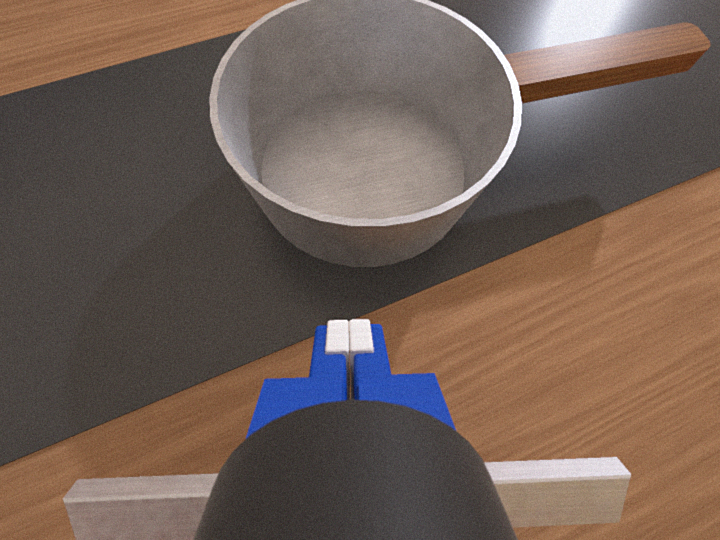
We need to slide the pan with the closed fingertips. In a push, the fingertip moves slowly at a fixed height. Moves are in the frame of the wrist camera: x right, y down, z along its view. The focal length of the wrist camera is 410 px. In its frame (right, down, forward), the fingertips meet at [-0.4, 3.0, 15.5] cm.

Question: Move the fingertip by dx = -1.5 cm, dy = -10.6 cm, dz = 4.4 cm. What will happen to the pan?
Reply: It slides, and turns clockwise by about 15° (seen from above).

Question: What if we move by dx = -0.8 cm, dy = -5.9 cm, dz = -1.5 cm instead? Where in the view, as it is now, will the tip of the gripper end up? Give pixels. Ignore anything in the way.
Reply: [324, 185]

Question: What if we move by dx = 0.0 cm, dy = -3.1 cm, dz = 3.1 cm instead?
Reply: [351, 266]

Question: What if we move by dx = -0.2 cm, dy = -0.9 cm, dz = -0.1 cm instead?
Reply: [344, 324]

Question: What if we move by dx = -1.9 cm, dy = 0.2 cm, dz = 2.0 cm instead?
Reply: [306, 345]

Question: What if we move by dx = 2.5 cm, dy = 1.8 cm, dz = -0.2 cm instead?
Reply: [416, 397]

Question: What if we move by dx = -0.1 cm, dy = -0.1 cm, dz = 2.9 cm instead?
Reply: [348, 333]

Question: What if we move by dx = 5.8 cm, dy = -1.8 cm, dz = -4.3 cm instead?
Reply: [558, 313]
